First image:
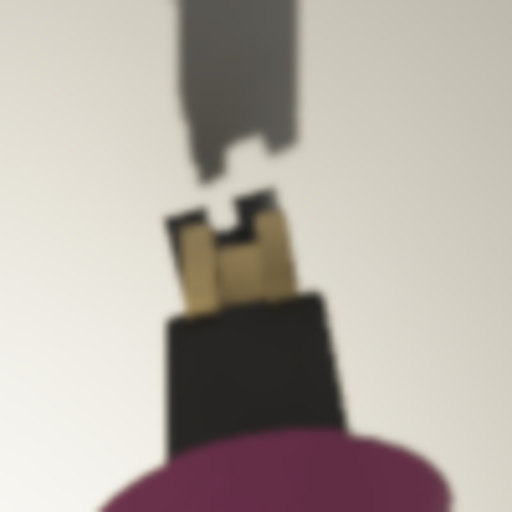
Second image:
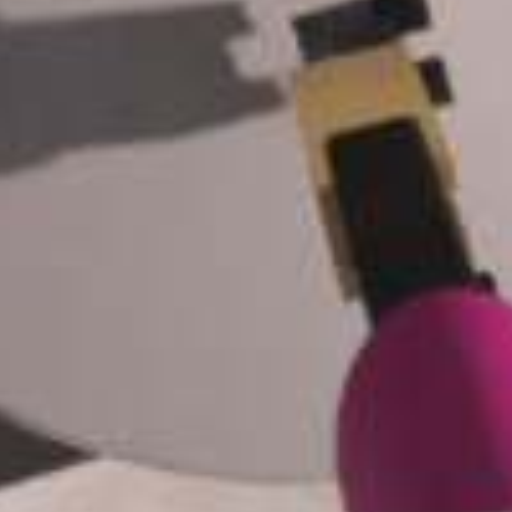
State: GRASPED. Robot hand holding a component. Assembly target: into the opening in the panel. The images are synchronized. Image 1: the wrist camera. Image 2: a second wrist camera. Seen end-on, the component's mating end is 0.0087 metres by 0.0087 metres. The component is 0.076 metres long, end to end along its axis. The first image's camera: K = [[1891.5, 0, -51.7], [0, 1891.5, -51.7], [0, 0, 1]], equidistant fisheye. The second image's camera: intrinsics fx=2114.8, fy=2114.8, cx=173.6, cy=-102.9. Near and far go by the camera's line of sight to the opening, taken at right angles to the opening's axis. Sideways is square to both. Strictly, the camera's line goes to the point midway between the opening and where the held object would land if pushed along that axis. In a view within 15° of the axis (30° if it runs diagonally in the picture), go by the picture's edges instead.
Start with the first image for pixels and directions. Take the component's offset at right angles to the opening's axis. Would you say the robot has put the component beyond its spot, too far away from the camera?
No
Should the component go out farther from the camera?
Yes
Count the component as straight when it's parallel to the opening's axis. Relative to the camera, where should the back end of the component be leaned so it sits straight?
Away from the camera
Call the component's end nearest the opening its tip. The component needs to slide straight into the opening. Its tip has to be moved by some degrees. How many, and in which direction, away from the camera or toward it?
5 degrees, toward the camera.
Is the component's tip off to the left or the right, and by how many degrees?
The right, 8°
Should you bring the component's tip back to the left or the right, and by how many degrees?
The left, 8°
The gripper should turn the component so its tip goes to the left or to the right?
So the tip goes to the left.
